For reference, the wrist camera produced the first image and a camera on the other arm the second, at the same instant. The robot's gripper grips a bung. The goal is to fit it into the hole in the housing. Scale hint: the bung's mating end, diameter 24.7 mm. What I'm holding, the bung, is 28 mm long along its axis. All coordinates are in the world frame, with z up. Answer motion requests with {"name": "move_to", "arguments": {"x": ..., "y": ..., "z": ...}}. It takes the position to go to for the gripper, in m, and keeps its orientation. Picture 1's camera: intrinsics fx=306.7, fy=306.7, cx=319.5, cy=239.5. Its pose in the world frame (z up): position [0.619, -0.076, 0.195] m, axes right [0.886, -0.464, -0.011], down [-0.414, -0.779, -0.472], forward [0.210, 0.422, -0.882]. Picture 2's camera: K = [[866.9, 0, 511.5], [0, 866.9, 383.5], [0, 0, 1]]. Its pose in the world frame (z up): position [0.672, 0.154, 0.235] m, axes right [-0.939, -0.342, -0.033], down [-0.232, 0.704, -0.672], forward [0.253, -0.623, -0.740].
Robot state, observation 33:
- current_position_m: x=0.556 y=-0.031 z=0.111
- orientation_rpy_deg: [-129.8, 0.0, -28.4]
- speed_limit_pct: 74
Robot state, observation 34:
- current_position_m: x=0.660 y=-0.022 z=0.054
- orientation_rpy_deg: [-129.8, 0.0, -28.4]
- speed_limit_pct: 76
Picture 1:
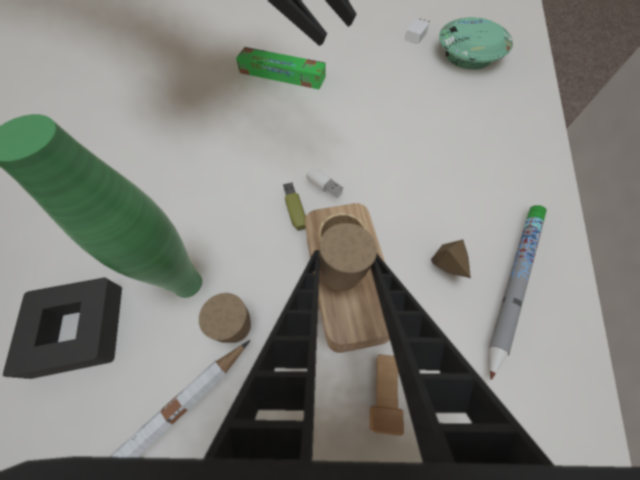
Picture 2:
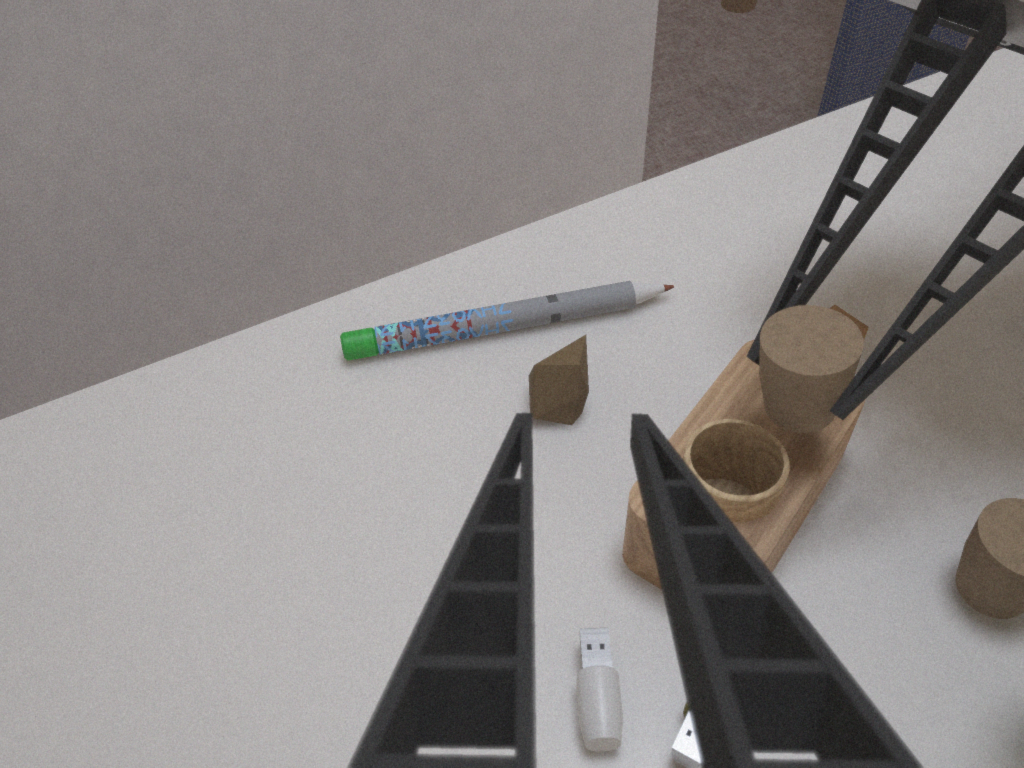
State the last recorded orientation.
[-129.8, 0.0, -28.4]
